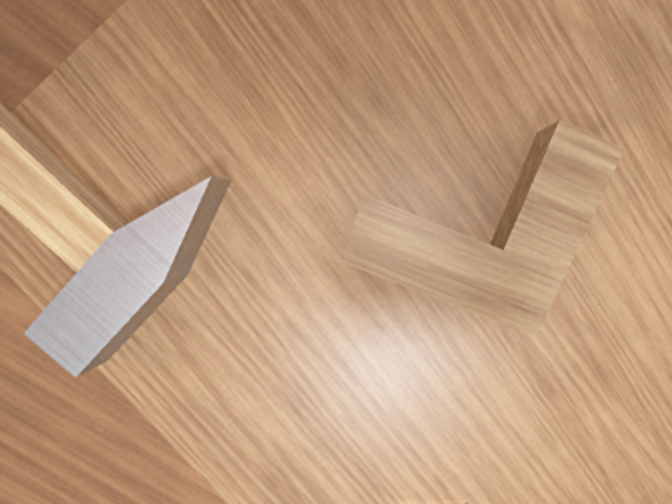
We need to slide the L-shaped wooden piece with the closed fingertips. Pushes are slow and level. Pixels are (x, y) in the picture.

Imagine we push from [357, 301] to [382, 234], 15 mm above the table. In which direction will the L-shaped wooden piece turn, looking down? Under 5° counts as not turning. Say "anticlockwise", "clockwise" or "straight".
clockwise
